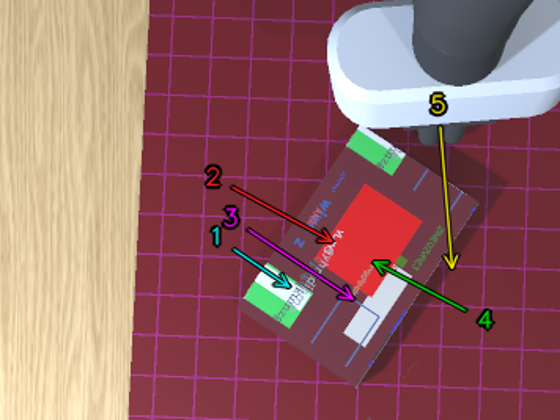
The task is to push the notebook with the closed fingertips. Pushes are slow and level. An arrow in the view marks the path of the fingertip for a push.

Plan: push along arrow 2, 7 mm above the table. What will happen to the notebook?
It slides along with almost no turn.
